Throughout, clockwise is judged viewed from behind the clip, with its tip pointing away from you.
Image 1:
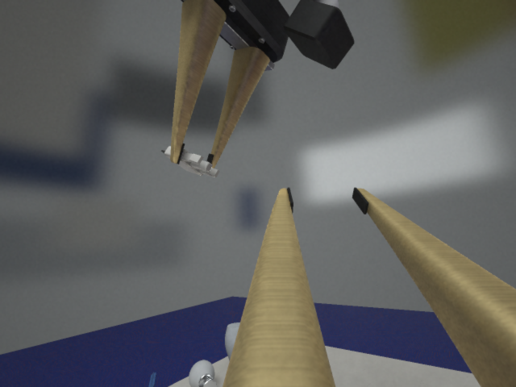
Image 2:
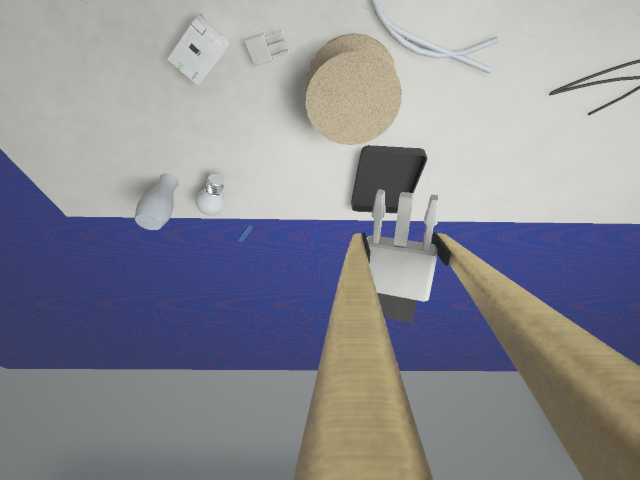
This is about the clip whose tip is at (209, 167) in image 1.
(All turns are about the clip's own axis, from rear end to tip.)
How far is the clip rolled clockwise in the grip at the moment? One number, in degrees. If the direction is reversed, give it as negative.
-18
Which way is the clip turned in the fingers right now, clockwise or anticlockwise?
anticlockwise
